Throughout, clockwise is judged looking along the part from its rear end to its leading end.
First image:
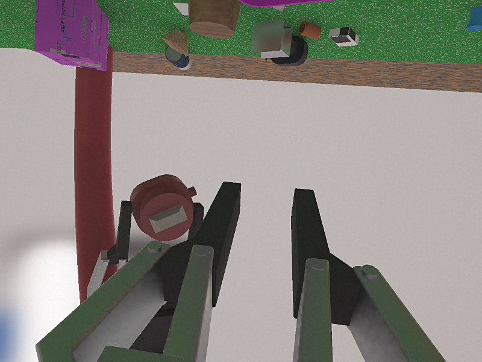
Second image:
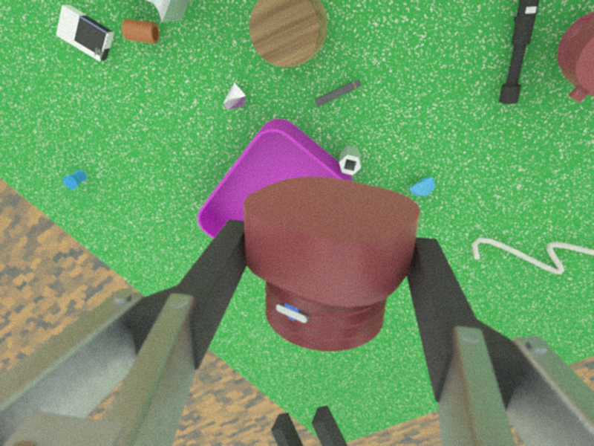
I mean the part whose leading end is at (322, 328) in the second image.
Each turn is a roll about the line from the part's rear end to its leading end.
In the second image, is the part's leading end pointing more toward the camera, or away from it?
Away
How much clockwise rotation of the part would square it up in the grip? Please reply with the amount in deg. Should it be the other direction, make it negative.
-26
